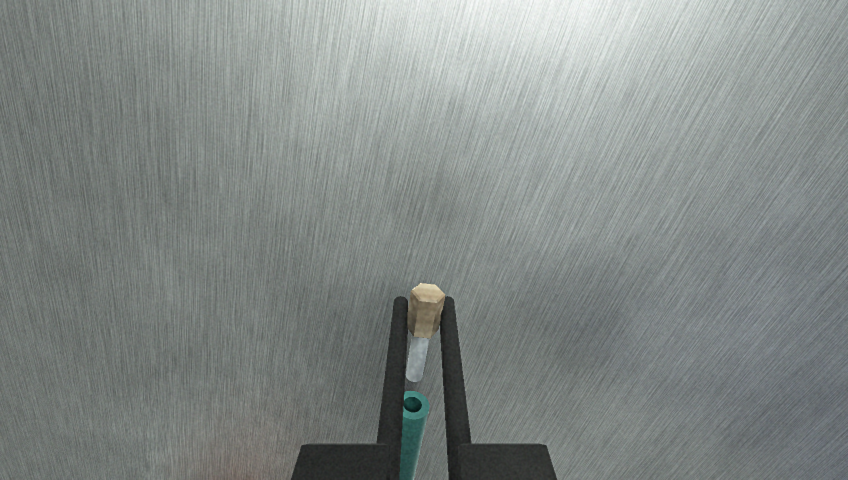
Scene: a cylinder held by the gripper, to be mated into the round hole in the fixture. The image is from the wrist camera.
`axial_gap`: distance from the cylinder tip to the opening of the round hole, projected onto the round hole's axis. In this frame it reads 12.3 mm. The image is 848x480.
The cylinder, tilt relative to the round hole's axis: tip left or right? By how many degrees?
0°

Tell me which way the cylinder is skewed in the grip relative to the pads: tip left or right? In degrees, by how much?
8° left

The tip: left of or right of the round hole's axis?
Left

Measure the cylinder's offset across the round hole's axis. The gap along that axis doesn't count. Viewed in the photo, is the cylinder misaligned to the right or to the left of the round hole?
Left

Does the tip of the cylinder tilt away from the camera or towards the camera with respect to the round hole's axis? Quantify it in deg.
1° away

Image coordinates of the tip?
[413, 375]

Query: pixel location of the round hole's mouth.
[412, 404]

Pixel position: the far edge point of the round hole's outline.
[413, 397]

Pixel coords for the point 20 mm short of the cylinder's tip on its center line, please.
[422, 325]

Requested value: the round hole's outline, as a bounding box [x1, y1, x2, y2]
[403, 396, 421, 412]

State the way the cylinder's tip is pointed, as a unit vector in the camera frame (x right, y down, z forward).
[-0.14, 0.88, 0.45]

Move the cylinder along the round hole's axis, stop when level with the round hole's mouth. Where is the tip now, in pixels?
[408, 404]
